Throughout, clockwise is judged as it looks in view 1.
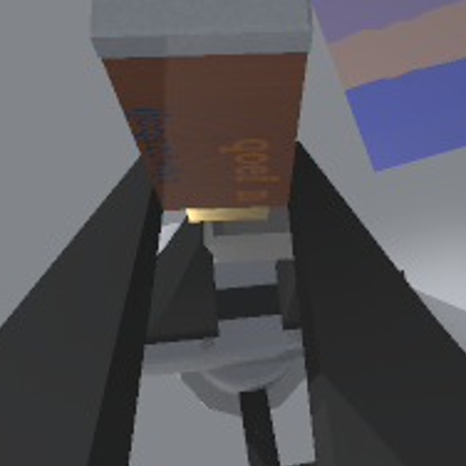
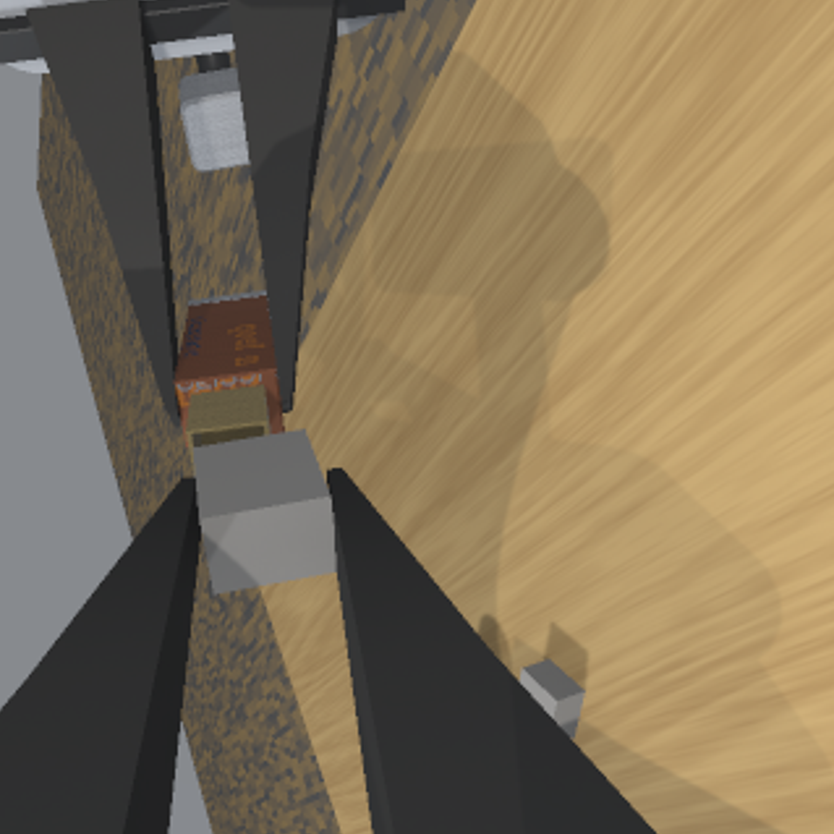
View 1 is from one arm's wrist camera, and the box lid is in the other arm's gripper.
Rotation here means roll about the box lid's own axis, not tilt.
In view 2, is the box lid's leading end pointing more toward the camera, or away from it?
away

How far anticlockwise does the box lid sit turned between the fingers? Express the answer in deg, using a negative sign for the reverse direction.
-4
